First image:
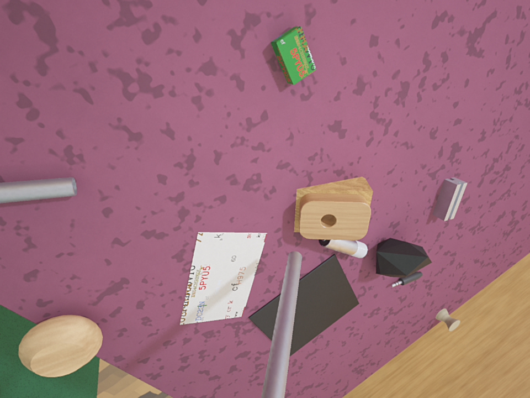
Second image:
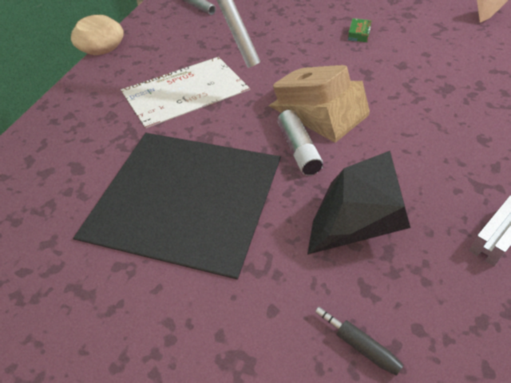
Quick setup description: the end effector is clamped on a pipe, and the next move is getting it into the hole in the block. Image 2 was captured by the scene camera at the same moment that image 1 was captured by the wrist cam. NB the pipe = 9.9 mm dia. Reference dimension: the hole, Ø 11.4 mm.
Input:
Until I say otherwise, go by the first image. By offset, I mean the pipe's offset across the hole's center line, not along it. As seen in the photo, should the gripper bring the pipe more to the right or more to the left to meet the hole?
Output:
It should bring it more to the right.
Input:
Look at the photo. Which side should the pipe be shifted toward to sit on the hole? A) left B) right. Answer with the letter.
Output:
B
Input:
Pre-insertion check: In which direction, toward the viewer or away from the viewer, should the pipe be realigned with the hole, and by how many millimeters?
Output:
Toward the viewer, 13.9 mm
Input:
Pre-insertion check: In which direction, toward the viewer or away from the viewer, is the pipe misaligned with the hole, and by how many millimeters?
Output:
Away from the viewer, 13.9 mm
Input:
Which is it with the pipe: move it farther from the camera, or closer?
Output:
Move it closer to the camera, 13.9 mm.
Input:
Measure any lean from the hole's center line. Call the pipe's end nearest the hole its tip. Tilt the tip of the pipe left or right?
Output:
Left
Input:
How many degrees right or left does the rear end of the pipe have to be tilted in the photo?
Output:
8° right.
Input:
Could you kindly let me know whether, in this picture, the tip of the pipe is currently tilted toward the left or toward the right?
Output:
The tip is tilted toward the right.
